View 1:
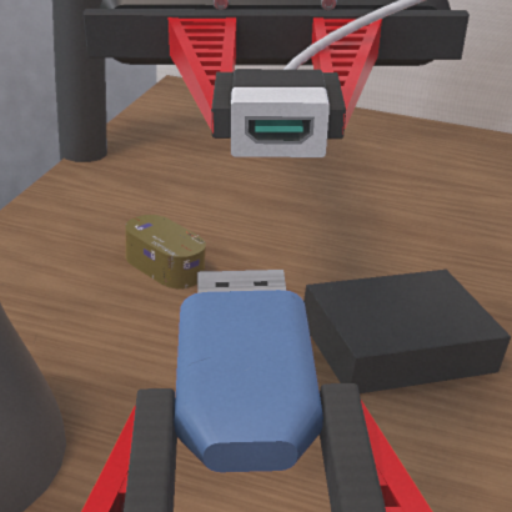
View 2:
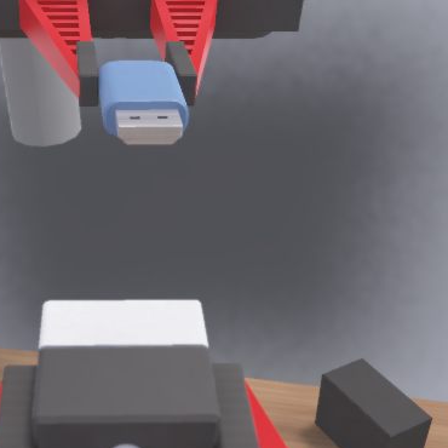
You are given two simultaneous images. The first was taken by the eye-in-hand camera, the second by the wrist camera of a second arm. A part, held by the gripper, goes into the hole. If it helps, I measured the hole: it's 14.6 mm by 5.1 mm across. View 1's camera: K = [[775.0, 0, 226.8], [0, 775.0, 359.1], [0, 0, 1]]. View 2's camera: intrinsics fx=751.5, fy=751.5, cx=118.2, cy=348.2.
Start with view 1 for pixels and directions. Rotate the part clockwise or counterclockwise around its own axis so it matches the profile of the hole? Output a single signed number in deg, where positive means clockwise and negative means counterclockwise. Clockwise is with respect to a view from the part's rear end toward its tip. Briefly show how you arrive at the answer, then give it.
Across its tip, its midline runs from (198, 282) to (283, 280)
Matched to the hole, that would run from (198, 282) to (282, 280)
So it's rolled about 1° counterclockwise
Answer: 1

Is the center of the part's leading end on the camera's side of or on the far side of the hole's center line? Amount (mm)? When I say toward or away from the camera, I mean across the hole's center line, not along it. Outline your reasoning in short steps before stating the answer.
View 1: tip at (240, 281), hole at (279, 130)
View 2: tip at (150, 135), hole at (121, 336)
Let g be the gap along the axis, d the offset away from view 1's camera, and s the offset to the right in view 1
s ≈ -7.6 mm
In view 1 it looks 23.6 mm out along the axis: 0.38 g + 0.92 d + 0.05 s = 23.6
In view 2 it looks 43.6 mm out along the axis: 0.62 g - 0.78 d + 0.05 s = 43.6
Solving: g = 68.3 mm, d = -2.1 mm
Answer: 2.1 mm to the camera's side

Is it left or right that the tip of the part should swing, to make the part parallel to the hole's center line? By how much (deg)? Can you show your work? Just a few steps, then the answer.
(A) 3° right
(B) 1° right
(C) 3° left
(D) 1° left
Tip at (240, 281)
30 mm back along its center line: (247, 401)
If it were straight, that would be at (236, 401)
The difference has a component of 10.9 px right
At about 7.36 px/mm, that's 10.9 / 7.36 = 1.5 mm
Its rear end leans asin(1.5 / 30) = 3° that way, so its tip points left
Answer: A

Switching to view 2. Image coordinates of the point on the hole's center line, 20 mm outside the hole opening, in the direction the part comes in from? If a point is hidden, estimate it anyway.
(119, 263)

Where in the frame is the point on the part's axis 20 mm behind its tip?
(141, 100)

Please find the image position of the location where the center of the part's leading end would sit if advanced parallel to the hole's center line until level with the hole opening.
(173, 327)

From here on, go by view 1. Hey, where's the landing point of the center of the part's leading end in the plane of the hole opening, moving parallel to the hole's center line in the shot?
(246, 123)
